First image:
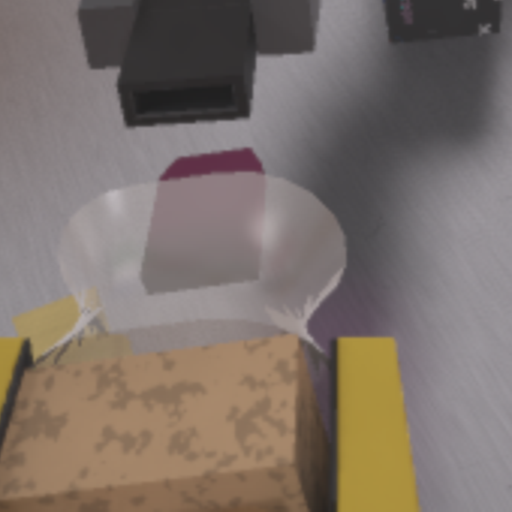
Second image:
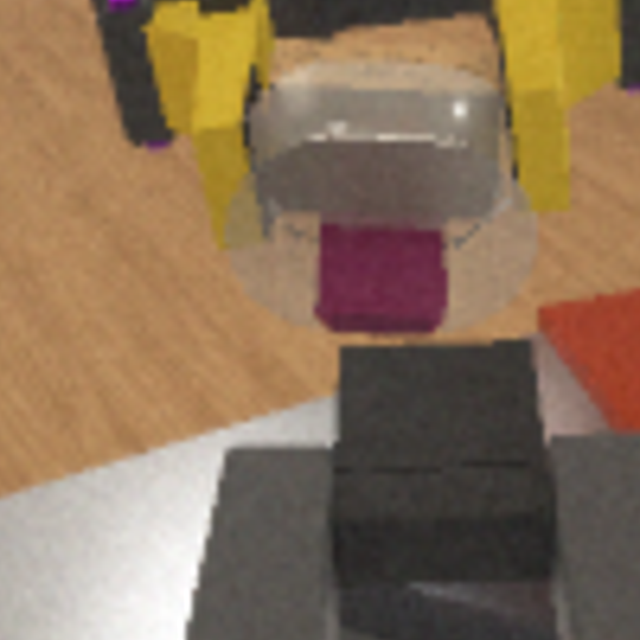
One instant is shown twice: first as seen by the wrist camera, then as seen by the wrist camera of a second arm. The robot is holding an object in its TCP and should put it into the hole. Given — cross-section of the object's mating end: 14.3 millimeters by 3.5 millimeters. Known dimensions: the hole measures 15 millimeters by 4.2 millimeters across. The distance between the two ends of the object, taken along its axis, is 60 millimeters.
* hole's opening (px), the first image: (183, 101)
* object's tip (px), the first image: (215, 159)
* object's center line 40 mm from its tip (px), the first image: (177, 439)
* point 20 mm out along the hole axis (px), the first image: (163, 203)
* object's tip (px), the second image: (380, 324)
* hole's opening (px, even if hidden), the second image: (437, 375)
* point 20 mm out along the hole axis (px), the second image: (432, 261)
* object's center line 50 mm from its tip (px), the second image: (383, 107)
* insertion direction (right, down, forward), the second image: [0.02, 0.47, -0.88]
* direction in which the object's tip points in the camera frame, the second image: [0.02, 0.45, -0.89]
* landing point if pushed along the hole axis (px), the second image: (379, 390)
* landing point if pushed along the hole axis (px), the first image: (223, 107)
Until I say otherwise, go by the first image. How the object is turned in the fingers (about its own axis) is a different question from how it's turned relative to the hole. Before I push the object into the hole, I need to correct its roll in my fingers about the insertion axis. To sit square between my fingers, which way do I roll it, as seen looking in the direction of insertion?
Clockwise
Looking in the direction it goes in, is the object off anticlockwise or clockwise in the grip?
anticlockwise
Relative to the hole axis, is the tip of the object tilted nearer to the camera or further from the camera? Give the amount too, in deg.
nearer, 1.2°
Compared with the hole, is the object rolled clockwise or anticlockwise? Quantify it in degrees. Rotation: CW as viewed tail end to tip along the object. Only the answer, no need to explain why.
anticlockwise, 5.2°
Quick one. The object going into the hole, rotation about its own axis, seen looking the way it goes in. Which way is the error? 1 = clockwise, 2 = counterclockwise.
2
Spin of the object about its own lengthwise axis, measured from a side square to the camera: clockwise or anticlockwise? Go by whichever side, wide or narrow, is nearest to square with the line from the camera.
anticlockwise
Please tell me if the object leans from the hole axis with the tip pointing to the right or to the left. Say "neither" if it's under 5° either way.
neither
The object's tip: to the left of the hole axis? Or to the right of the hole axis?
right
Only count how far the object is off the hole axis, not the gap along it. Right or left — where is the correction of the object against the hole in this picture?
Left
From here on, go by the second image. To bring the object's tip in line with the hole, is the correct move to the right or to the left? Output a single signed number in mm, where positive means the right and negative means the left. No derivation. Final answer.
5.8
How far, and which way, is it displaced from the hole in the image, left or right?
5.8 mm left
